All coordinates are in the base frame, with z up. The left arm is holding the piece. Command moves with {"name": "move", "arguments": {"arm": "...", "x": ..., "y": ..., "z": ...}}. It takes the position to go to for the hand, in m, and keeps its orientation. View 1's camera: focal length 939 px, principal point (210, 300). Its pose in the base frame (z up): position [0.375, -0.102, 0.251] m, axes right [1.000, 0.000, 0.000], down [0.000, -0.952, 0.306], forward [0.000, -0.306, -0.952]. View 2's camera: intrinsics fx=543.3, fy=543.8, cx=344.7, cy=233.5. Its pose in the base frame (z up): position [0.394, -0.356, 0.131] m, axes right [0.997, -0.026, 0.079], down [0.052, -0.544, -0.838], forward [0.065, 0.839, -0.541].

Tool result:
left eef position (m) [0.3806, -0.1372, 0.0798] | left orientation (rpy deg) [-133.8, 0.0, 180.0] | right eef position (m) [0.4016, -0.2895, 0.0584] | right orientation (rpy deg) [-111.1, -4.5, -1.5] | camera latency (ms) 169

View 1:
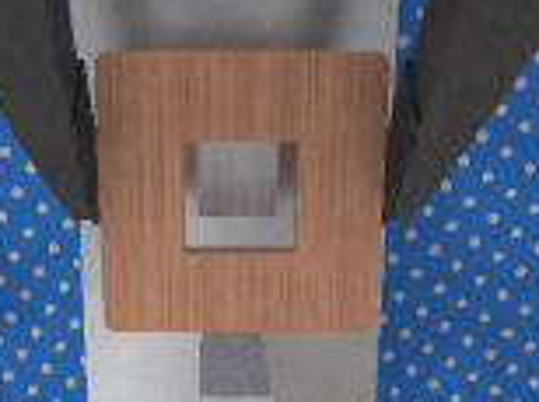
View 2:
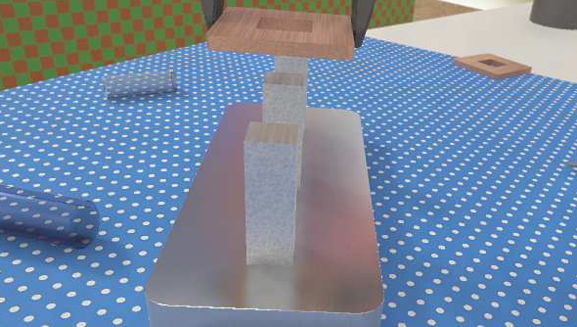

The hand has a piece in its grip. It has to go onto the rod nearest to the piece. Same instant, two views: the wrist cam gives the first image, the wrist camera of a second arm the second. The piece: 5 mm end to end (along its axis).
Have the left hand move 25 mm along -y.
{"name": "move", "arguments": {"arm": "left", "x": 0.3806, "y": -0.1622, "z": 0.0798}}
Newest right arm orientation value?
[-111.1, -4.5, -1.5]
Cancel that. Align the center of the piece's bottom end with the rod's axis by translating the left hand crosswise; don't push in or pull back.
{"name": "move", "arguments": {"arm": "left", "x": 0.3806, "y": -0.1372, "z": 0.0798}}
